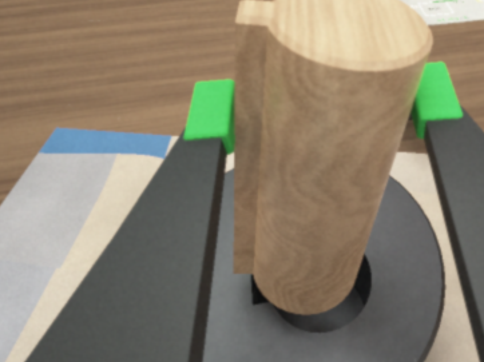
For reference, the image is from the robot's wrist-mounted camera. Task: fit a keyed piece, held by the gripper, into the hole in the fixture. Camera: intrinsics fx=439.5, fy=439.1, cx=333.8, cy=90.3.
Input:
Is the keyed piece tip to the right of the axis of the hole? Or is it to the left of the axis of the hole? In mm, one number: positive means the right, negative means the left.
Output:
-4.8
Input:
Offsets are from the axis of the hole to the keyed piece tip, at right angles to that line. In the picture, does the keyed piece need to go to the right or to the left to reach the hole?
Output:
It needs to go to the right.
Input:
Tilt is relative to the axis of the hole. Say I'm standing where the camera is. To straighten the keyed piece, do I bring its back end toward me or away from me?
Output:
Toward
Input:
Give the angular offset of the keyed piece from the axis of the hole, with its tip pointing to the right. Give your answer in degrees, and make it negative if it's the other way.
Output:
-8
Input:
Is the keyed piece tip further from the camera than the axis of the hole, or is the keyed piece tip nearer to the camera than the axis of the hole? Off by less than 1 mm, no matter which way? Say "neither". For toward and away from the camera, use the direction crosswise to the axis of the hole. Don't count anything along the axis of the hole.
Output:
neither
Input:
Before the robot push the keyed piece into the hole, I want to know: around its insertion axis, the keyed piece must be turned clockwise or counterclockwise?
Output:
Counterclockwise
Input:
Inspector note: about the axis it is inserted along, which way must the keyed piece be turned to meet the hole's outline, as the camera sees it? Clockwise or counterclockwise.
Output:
counterclockwise
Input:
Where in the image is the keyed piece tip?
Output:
(304, 263)
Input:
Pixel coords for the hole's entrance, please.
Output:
(320, 276)
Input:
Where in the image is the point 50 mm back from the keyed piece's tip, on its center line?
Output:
(324, 156)
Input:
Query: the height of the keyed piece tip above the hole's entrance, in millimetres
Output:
9.6 mm
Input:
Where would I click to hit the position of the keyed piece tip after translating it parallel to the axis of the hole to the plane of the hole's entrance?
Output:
(305, 276)
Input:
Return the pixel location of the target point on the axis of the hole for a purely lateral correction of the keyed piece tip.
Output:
(319, 263)
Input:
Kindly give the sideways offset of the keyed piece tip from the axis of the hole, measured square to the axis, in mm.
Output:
4.8 mm
